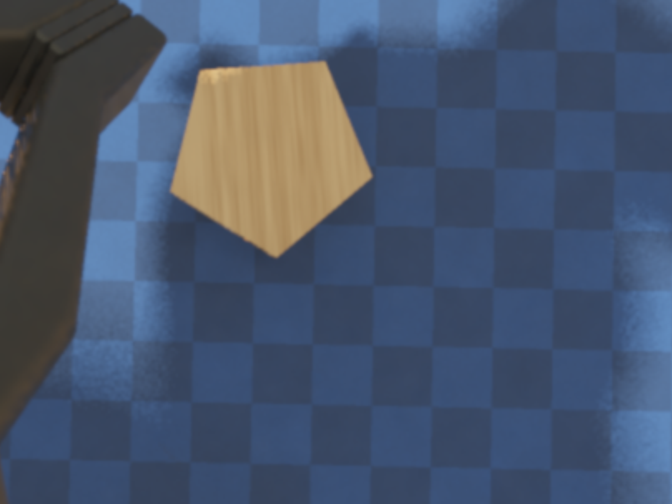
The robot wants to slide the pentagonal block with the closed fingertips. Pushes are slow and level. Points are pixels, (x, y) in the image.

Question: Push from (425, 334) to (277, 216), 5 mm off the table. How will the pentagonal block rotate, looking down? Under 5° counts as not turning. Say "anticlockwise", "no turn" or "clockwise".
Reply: clockwise

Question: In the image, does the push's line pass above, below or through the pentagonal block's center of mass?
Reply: Below it

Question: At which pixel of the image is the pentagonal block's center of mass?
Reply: (268, 156)

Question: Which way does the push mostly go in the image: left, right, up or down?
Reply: left
